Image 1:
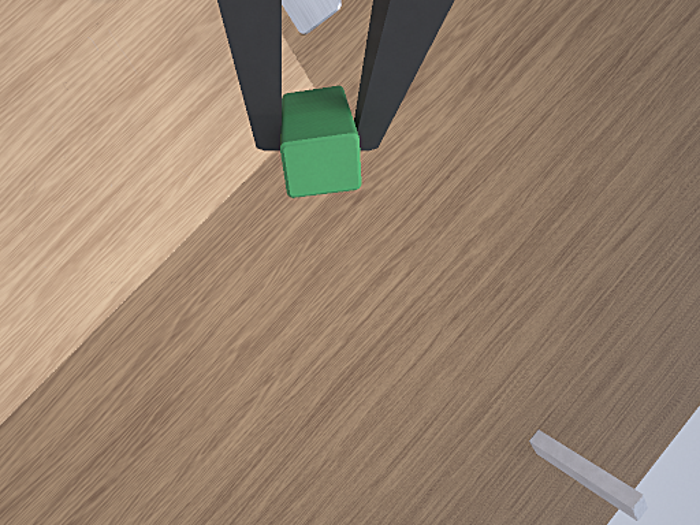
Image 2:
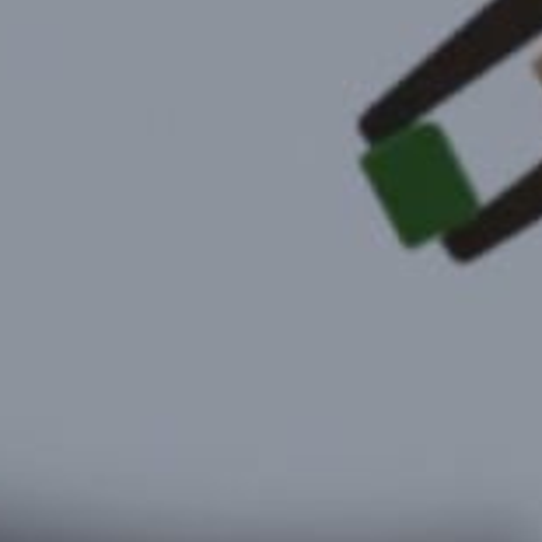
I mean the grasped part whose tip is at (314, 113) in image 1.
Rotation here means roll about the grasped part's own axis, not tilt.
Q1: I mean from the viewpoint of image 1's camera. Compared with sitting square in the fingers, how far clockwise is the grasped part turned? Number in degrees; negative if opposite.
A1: -8.4

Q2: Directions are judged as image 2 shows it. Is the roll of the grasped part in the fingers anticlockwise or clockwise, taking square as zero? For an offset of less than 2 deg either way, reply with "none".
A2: Clockwise

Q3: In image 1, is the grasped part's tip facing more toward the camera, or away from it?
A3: Away

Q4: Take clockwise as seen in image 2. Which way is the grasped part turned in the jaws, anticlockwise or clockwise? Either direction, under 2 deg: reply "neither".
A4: Clockwise
